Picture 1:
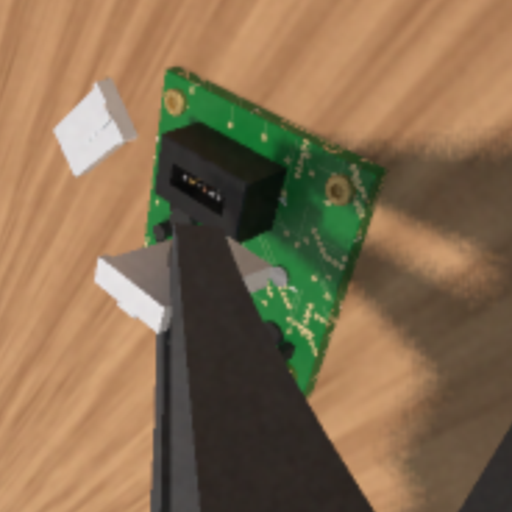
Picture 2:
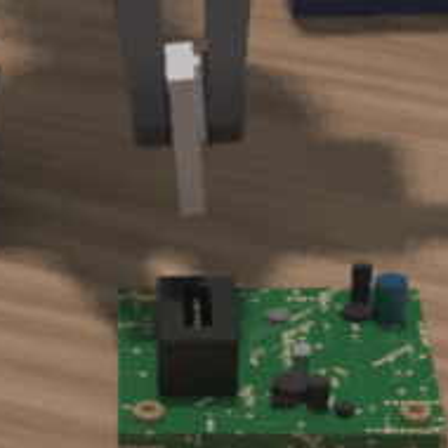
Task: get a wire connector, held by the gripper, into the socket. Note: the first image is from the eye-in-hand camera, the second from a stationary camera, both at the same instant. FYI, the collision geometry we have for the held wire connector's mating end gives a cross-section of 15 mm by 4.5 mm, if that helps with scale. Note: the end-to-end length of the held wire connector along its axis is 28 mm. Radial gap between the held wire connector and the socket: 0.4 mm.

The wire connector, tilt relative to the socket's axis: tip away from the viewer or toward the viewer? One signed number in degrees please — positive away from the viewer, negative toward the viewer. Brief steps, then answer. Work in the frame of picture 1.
If it were straight, the wire connector would be seen about 48° from end-on
It's seen about 44° from end-on
Its back end leans 48 - 44 = 4° toward the viewer, so its tip points away from the viewer
Final answer: 4
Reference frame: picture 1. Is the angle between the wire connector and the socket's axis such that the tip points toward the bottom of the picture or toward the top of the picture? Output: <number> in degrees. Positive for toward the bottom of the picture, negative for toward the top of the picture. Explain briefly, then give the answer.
Tip at (240, 256)
20 mm back along its center line: (161, 282)
If it were straight, that would be at (160, 293)
The difference has a component of 10.1 px toward the top of the picture
At about 5.89 px/mm, that's 10.1 / 5.89 = 1.7 mm
Its back end leans asin(1.7 / 20) = 5° that way, so its tip points toward the bottom of the picture
Final answer: 5
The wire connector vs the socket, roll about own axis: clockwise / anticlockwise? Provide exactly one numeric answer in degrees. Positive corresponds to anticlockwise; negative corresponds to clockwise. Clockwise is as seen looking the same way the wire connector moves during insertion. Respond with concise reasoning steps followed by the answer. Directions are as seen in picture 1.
Across its tip, its midline runs from (237, 266) to (243, 245)
Matched to the socket, that would run from (237, 266) to (243, 245)
So it's rolled about 0°
Final answer: 0
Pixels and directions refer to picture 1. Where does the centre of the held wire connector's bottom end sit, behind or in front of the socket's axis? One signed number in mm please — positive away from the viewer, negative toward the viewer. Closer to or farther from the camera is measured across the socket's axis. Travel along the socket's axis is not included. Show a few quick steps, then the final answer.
Picture 1: tip at (240, 256), socket at (196, 189)
Picture 2: tip at (192, 198), socket at (197, 306)
Let g be the gap along the axis, d the offset away from picture 1's camera, and s the offset downward in picture 1
s ≈ 15.4 mm
In picture 1 it looks -3.3 mm out along the axis: 0.75 g + 0.66 d - 0.04 s = -3.3
In picture 2 it looks 20.3 mm out along the axis: 0.89 g - 0.32 d + 0.33 s = 20.3
Solving: g = 11.1 mm, d = -16.7 mm
Final answer: -16.7
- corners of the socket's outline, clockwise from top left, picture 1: (172, 162), (225, 194), (221, 217), (169, 184)
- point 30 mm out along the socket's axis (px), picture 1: (83, 232)
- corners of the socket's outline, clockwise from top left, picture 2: (182, 286), (210, 287), (213, 326), (184, 326)
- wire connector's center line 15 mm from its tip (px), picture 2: (185, 124)
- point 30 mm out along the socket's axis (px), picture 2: (201, 155)
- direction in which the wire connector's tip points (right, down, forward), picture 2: [0.10, 0.79, 0.61]
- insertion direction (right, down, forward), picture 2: [0.00, 0.80, 0.60]
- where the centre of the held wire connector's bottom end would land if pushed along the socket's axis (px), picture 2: (190, 251)
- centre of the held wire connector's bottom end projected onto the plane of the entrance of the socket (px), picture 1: (279, 237)
